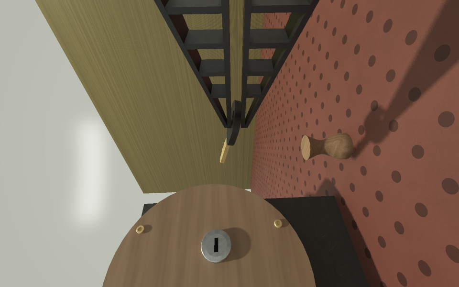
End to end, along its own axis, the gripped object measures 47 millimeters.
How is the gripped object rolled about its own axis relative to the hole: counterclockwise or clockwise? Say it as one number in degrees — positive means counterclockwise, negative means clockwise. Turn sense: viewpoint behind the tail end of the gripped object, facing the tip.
-3
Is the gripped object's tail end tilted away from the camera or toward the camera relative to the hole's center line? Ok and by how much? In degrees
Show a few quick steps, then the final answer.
Tip at x=221, y=160
30 mm back along its center line: x=231, y=130
If it were straight, that would be at x=219, y=129
The difference has a component of 1.7 px toward the camera
At about 1.3 px/mm, that's 1.7 / 1.3 = 1.3 mm
Its tail end leans asin(1.3 / 30) = 2° that way, so its tip points away from the camera
Answer: Toward, 2°
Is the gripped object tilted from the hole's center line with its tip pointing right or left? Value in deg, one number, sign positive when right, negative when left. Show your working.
Tip at x=221, y=160
30 mm back along its center line: x=231, y=130
If it were straight, that would be at x=219, y=129
The difference has a component of 11.9 px right
At about 1.76 px/mm, that's 11.9 / 1.76 = 6.8 mm
Its tail end leans asin(6.8 / 30) = 13° that way, so its tip points left
Answer: -13
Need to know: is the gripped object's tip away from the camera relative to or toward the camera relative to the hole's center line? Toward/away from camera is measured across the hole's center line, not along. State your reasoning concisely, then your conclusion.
Tip at x=221, y=160, hole at x=216, y=244
Gap along the axis ≈ 40.7 mm
Pushed straight in, it lands at x=224, y=188
Its miss has a component of 53.8 px away from the camera
Scale that way ≈ 1.29 px/mm
Offset = 53.8 / 1.29 = 41.7 mm
Answer: Away
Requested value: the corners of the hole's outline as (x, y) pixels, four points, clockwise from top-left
x=214, y=237, x=218, y=237, x=218, y=252, x=214, y=252
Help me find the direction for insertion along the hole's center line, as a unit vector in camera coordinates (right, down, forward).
[0.02, 0.64, 0.77]
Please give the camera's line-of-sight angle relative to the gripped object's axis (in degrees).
36°
